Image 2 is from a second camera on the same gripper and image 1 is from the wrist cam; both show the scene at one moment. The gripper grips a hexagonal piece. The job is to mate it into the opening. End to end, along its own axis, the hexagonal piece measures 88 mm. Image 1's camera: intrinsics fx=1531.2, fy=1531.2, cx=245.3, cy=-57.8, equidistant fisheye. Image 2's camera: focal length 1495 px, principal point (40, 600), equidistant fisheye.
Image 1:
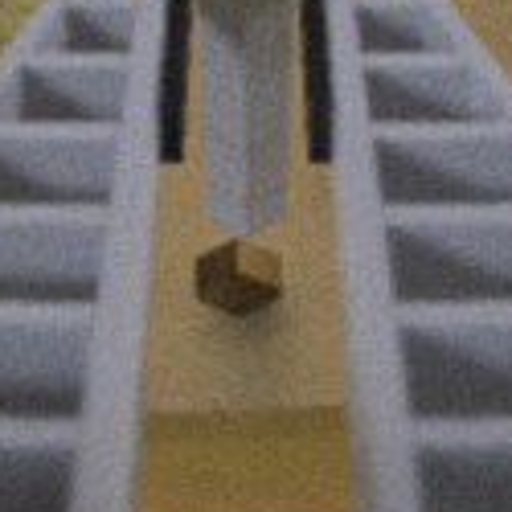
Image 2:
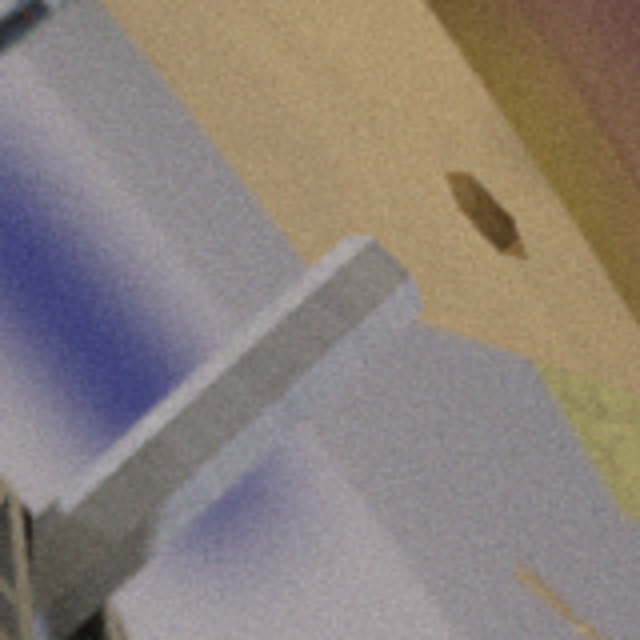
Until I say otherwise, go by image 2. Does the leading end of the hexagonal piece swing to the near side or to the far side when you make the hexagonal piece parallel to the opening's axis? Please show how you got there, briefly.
If it were straight, the hexagonal piece would be seen about 76° from end-on
It's seen about 70° from end-on
Its back end leans 76 - 70 = 6° to the near side, so its leading end points to the far side
Final answer: near side

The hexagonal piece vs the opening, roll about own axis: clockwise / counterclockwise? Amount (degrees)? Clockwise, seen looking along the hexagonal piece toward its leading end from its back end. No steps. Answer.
2° clockwise

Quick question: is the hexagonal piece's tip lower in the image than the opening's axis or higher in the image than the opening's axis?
higher

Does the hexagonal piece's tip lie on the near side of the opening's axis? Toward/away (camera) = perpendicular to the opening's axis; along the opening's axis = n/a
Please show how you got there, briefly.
Image 2: leading end at (386, 272), opening at (485, 214)
Image 1: leading end at (245, 198), opening at (238, 277)
Let g be the gap along the axis, d the offset away from image 2's camera, and s the offset downward in image 2
s ≈ -1.7 mm
In image 2 it looks 9.8 mm out along the axis: 0.95 g + 0.31 d = 9.8
In image 1 it looks 7.8 mm out along the axis: 0.59 g + 0.76 d - 0.28 s = 7.8
Solving: g = 9.6 mm, d = 2.2 mm
Final answer: no
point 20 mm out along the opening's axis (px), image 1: (236, 151)
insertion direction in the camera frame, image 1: [0.01, 0.75, 0.66]
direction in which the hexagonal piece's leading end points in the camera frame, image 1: [0.00, 0.67, 0.74]
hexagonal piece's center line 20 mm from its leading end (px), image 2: (218, 423)
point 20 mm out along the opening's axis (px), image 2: (312, 360)
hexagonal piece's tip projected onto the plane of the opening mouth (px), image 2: (466, 204)
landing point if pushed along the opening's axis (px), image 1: (246, 256)

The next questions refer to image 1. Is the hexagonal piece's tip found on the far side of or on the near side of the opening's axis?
far side

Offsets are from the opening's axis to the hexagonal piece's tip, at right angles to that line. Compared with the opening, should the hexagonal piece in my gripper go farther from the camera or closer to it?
It should go closer to the camera.

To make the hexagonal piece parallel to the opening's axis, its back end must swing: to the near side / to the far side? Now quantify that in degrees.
7° to the far side
